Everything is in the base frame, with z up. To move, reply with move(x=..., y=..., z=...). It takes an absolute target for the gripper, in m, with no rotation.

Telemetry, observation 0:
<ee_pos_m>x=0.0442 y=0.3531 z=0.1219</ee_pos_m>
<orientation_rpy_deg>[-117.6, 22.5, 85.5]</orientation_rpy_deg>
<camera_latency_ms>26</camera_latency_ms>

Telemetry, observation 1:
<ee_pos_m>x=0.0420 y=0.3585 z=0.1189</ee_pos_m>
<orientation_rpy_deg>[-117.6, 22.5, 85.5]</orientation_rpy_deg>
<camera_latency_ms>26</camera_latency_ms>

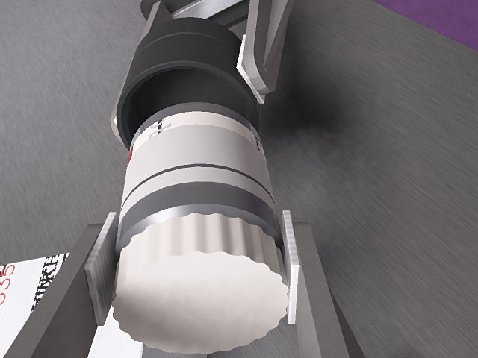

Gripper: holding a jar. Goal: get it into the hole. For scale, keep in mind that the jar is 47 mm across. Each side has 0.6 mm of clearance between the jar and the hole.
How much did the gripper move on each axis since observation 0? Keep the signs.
x=-0.0022 y=0.0054 z=-0.0030
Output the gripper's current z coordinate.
0.1189
